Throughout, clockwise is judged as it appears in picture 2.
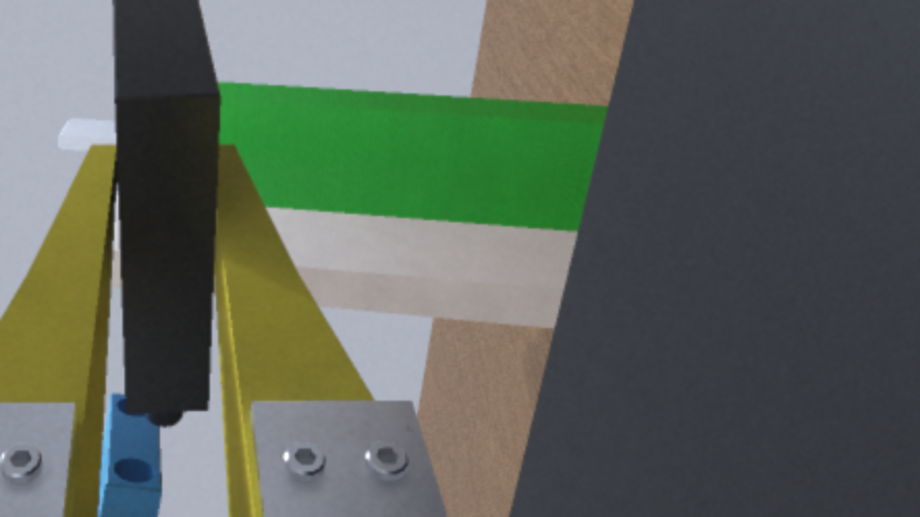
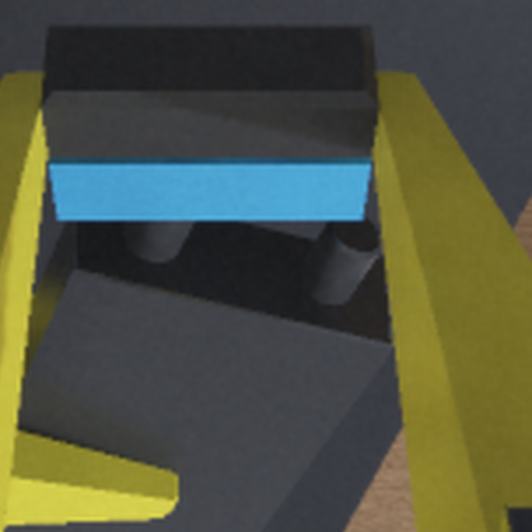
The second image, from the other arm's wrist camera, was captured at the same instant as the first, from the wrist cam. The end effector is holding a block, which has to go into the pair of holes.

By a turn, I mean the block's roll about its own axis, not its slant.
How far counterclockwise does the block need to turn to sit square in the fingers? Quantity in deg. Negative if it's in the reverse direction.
3
